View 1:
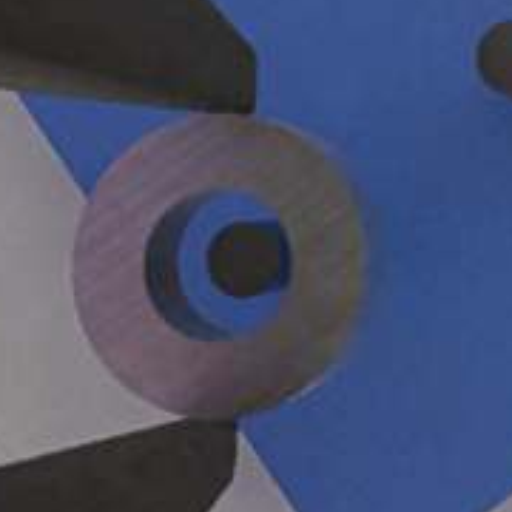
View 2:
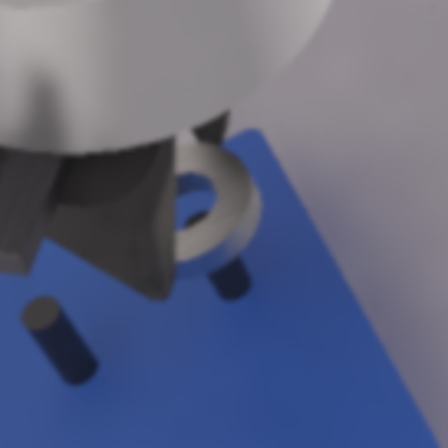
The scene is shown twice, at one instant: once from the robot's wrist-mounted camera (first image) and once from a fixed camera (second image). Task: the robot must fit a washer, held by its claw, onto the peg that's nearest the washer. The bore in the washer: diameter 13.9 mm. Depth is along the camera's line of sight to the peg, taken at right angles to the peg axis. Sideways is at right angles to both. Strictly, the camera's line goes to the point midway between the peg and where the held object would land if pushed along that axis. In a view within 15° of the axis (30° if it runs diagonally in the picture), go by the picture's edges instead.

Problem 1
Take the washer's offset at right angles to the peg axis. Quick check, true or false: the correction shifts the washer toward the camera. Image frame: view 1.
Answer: False
